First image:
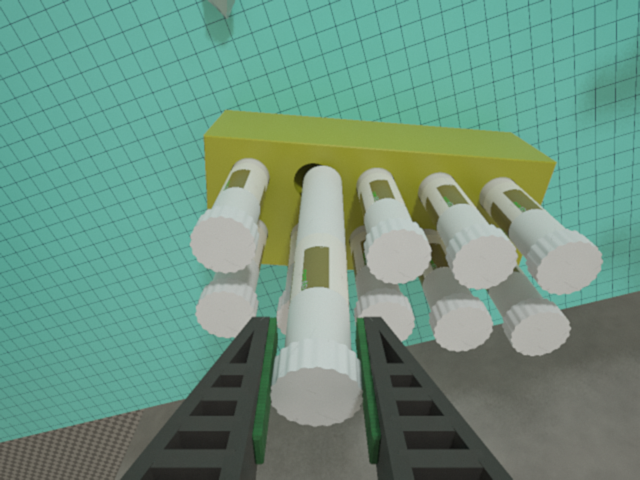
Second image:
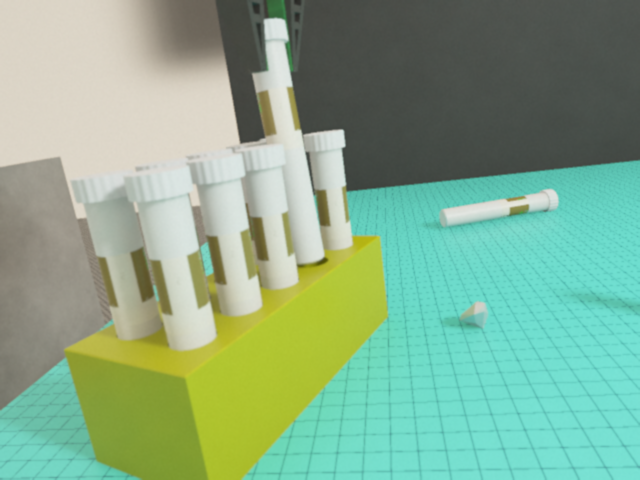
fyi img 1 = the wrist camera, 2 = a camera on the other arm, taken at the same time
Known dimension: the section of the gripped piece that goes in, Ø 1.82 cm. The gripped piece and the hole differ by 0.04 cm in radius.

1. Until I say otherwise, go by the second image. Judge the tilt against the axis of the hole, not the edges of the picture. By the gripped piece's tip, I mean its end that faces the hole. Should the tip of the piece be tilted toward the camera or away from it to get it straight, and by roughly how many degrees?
Away from the camera, 3°
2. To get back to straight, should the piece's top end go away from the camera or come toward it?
Toward
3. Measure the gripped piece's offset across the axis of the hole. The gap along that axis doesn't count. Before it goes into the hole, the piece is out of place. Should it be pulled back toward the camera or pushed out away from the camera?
Pushed out
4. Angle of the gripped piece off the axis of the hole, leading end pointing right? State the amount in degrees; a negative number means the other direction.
3
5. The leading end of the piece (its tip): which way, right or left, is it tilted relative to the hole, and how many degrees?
Right, 3°
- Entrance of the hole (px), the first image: [313, 181]
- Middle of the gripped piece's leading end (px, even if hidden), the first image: [322, 182]
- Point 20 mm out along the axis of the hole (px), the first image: [312, 198]
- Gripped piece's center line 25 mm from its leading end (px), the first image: [321, 208]
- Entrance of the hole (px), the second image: [311, 261]
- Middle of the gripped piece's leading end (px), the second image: [307, 259]
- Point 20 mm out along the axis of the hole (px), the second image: [306, 226]
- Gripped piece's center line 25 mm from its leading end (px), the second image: [299, 214]
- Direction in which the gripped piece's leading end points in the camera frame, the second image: [0.18, 0.96, 0.21]
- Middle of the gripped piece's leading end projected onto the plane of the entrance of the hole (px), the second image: [308, 264]
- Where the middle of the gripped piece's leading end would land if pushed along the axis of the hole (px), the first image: [322, 180]
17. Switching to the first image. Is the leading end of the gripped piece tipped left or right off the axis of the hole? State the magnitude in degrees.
1 deg right
